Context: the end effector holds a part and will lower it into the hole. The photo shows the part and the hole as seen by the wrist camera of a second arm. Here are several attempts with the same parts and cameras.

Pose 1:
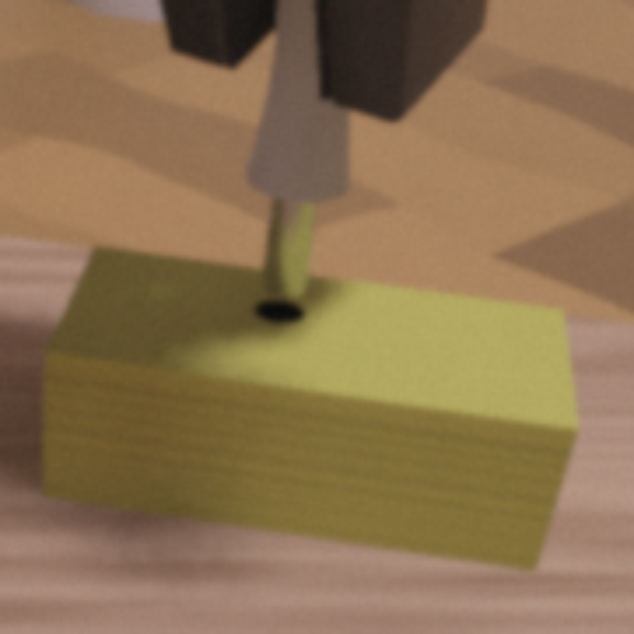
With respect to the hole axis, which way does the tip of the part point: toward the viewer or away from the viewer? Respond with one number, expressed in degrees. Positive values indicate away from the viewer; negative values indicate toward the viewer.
0
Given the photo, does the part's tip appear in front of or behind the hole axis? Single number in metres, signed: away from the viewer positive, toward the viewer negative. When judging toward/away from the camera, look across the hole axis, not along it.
0.0000
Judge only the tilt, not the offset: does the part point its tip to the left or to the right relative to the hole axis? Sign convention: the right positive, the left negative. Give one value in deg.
0
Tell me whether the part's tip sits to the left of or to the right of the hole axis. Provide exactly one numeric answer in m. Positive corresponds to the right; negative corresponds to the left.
0.0000
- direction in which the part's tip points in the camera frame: [-0.07, 0.78, 0.63]

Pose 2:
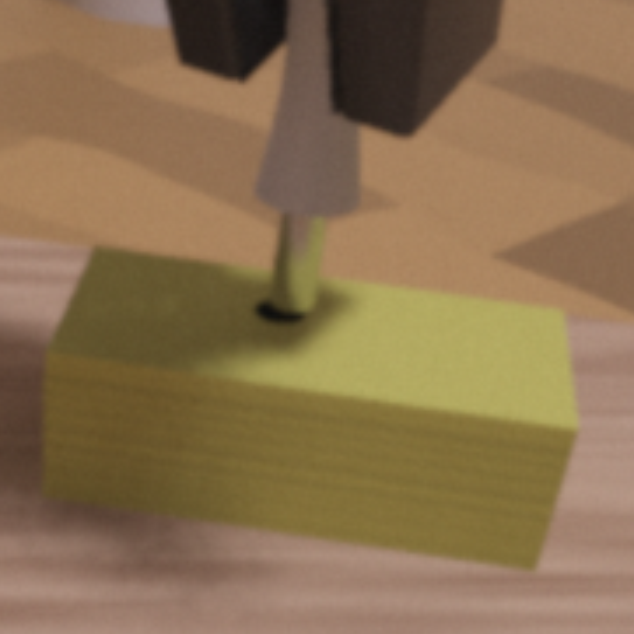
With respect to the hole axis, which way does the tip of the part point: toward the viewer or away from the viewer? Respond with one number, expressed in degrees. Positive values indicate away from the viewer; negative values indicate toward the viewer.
0
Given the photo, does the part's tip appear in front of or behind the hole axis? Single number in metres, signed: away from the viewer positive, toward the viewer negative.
-0.0036
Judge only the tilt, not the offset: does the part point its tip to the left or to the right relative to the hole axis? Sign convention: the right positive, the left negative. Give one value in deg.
0
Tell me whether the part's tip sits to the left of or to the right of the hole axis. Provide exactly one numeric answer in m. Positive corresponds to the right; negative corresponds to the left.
0.0015
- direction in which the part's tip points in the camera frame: [-0.07, 0.78, 0.63]

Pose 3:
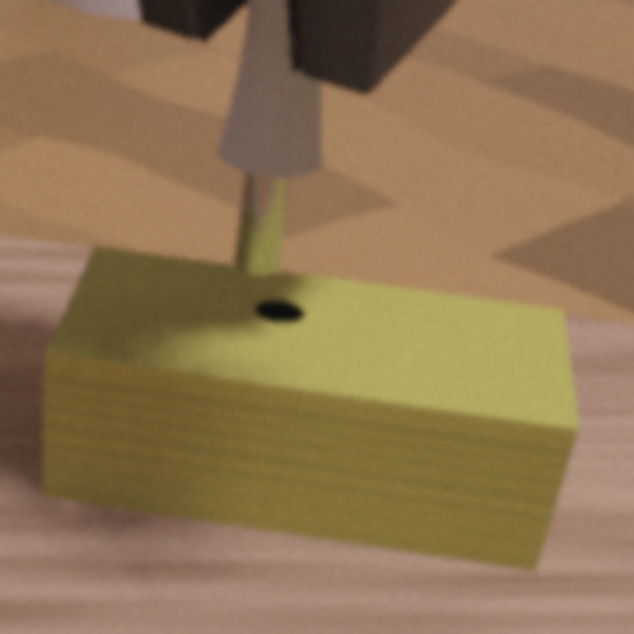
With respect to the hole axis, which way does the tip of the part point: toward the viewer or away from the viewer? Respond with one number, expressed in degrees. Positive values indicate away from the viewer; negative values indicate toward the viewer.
-1
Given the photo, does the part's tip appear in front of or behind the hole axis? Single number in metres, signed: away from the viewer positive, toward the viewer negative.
0.0002
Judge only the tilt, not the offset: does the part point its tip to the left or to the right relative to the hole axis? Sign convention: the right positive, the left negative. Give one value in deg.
0
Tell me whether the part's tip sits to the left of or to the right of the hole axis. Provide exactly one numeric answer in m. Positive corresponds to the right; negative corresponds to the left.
-0.0041
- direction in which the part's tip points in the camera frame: [-0.08, 0.78, 0.62]

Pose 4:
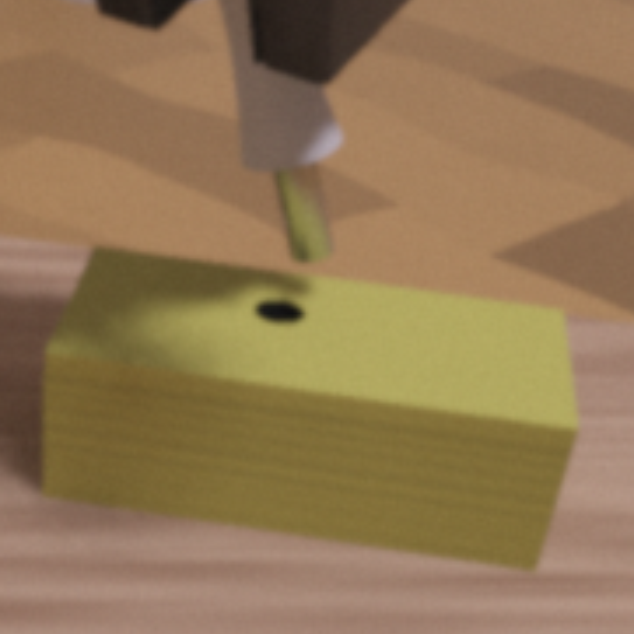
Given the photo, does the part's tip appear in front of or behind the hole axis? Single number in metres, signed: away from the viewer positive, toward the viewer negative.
0.0068
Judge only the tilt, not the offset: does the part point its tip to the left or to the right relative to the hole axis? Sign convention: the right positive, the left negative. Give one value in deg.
19
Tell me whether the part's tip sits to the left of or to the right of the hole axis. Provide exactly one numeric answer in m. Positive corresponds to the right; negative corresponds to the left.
0.0035
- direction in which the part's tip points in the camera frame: [0.25, 0.78, 0.58]

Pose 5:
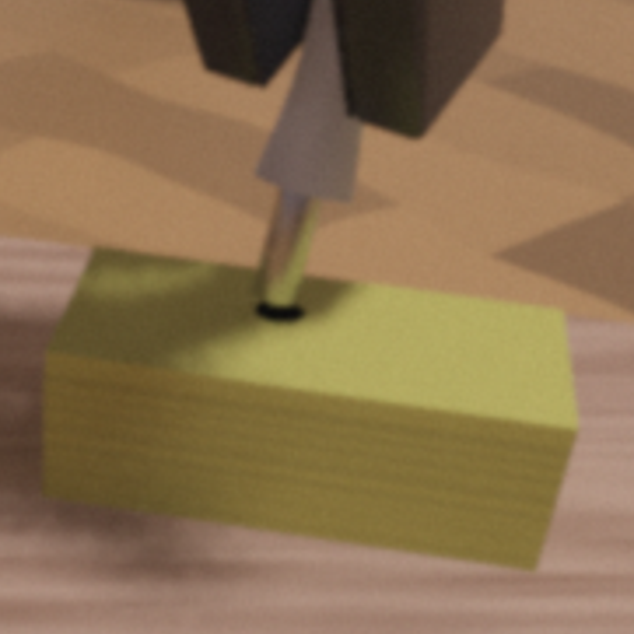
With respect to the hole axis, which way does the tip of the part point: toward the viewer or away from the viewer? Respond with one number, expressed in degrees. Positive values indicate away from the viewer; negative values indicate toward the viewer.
-15
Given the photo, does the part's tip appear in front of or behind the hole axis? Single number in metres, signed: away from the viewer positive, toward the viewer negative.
-0.0012
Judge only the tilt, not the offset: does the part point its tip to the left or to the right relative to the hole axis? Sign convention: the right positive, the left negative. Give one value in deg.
-8
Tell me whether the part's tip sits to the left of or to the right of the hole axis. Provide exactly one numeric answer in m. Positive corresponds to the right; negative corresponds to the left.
-0.0013
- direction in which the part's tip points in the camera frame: [-0.24, 0.88, 0.40]
